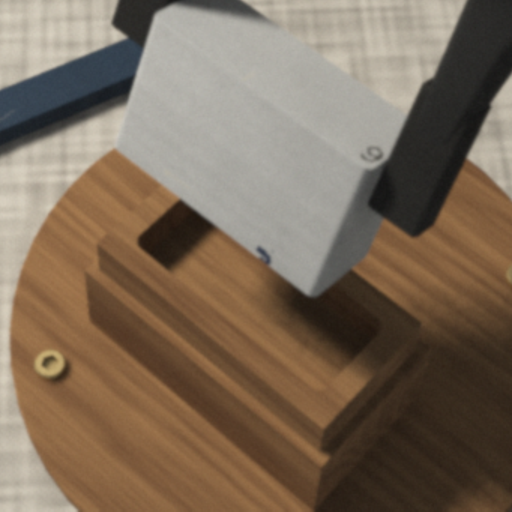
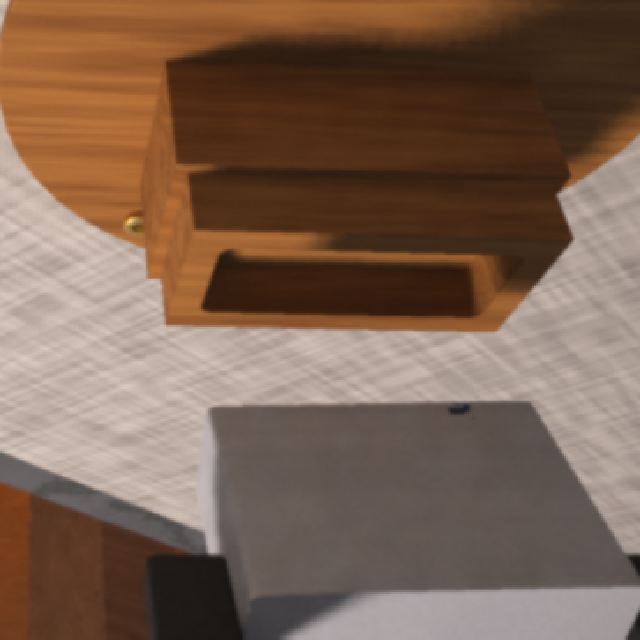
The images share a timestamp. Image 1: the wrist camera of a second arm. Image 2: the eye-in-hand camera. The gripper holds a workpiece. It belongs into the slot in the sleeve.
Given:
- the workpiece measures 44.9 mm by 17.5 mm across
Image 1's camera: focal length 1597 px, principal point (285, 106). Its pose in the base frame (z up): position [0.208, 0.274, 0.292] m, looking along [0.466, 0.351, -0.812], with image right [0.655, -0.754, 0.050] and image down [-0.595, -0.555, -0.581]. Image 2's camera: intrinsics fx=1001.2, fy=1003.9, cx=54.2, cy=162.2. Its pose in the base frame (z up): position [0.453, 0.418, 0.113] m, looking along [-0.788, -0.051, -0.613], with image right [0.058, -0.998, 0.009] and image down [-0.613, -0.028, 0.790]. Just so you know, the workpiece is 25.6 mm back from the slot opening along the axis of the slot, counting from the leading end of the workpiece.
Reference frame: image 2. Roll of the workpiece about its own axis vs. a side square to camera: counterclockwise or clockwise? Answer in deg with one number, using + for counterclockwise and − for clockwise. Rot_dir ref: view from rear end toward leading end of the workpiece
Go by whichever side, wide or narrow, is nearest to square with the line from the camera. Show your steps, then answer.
Across its leading end, its midline runs from (200, 452) to (518, 446)
Square to the camera, that would run from (208, 498) to (521, 396)
So it's rolled about 25° clockwise
Answer: -25
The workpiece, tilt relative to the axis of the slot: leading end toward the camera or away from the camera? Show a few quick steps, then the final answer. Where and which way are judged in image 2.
If it were straight, the workpiece would be seen about 69° from end-on
It's seen about 50° from end-on
Its rear end leans 69 - 50 = 19° toward the camera, so its leading end points away from the camera
Answer: away
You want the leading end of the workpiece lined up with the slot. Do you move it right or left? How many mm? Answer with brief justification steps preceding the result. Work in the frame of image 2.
Leading end at (360, 449), slot at (357, 285)
Gap along the axis ≈ 25.6 mm
Pushed straight in, it lands at (328, 289)
Its miss has a component of 29.2 px left
Scale that way ≈ 6.7 px/mm
Offset = 29.2 / 6.7 = 4.4 mm
Answer: right, 4.4 mm
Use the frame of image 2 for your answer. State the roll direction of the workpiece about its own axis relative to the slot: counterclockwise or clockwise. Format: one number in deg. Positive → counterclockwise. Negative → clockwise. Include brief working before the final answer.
Across its leading end, its midline runs from (200, 452) to (518, 446)
Matched to the slot, that would run from (201, 448) to (517, 450)
So it's rolled about 2° counterclockwise
Answer: 2
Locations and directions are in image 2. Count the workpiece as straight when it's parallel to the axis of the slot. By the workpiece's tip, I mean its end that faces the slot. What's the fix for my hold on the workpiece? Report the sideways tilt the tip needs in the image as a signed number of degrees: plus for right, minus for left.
8°
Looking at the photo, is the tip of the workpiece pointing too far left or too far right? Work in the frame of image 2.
It's pointing too far left.
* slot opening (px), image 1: (257, 282)
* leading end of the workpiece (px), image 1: (240, 199)
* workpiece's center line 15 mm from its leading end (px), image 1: (265, 134)
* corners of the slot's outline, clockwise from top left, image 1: (132, 241), (200, 180), (386, 324), (320, 394)
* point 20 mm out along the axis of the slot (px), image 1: (262, 226)
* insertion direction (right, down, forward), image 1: [-0.05, 0.58, 0.81]
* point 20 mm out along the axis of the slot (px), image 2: (384, 407)
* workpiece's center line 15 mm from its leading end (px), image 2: (396, 539)
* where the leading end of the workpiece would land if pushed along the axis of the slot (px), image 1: (236, 273)
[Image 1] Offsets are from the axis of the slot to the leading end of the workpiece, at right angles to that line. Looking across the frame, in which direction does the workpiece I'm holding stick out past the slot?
To the left.
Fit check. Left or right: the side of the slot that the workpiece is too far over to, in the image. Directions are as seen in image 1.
Left
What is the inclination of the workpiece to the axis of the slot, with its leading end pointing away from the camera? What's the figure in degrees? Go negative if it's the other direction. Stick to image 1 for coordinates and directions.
-17
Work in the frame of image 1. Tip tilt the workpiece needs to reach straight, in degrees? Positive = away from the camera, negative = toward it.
+17°
